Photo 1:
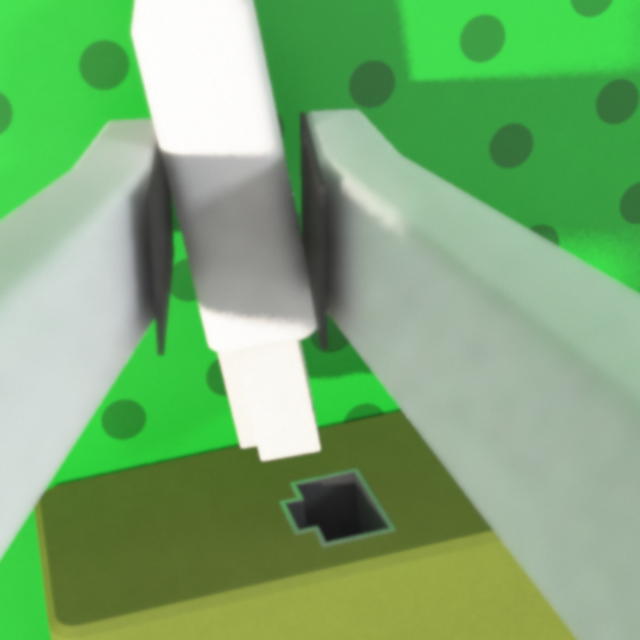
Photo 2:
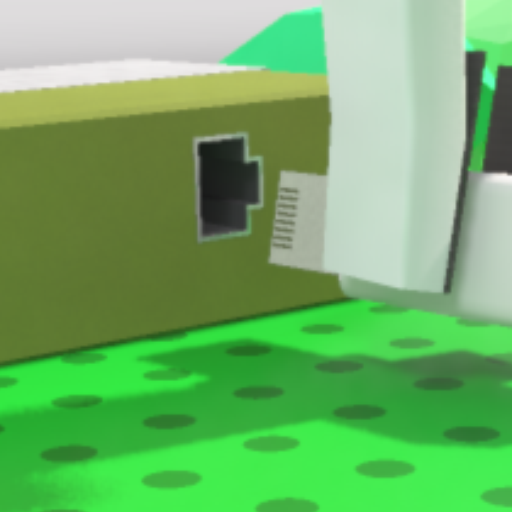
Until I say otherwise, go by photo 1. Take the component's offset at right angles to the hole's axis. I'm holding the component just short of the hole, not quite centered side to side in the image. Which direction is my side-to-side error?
Leftward.
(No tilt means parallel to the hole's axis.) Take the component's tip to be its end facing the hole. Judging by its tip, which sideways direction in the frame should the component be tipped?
Left
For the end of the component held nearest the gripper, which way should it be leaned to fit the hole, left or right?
right
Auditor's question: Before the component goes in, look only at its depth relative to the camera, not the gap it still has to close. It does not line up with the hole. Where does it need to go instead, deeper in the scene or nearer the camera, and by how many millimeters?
Nearer the camera, 3 mm
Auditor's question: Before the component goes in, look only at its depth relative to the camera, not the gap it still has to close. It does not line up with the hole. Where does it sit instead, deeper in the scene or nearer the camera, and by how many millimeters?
Deeper in the scene, 3 mm
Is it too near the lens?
No
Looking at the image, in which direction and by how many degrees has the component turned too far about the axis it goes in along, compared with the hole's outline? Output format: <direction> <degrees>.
clockwise 12
